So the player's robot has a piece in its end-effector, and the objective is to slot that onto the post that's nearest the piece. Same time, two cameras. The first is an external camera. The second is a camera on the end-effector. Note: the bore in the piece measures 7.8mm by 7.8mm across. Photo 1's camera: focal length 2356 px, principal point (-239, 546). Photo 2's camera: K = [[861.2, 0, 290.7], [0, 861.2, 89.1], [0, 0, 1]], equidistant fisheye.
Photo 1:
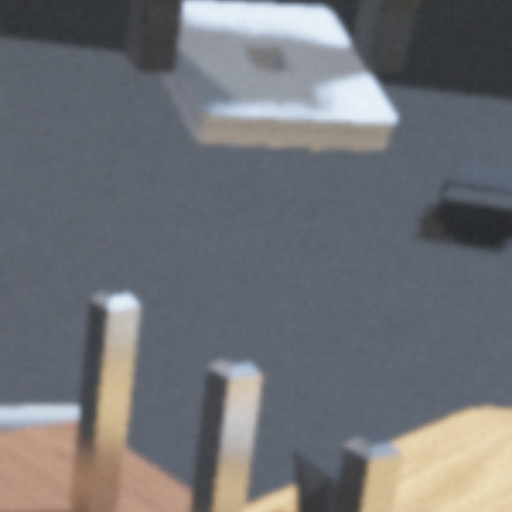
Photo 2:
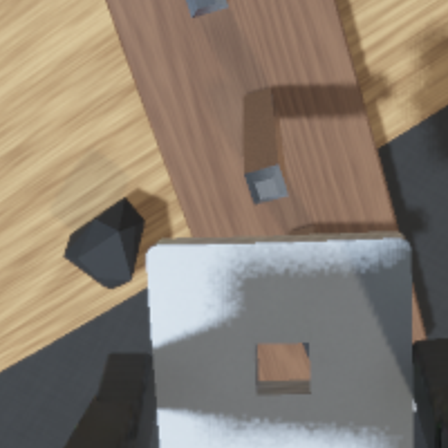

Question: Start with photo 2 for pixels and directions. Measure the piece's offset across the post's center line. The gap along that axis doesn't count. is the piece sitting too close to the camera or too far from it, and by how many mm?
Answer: too far from the camera, 3 mm
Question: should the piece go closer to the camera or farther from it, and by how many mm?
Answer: closer to the camera, 3 mm
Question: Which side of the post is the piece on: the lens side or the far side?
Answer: the far side
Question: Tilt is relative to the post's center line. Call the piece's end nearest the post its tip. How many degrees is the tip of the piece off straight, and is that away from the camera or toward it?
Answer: 19°, away from the camera
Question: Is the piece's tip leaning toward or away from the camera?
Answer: It's leaning away from the camera.
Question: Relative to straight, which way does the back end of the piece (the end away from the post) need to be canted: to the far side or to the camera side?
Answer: Far side
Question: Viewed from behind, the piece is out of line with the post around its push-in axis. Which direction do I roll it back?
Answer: Counterclockwise
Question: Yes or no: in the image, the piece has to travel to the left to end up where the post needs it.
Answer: Yes
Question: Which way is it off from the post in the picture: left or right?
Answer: Right
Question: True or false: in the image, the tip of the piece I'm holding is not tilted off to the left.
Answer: True
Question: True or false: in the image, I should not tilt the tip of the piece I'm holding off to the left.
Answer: False
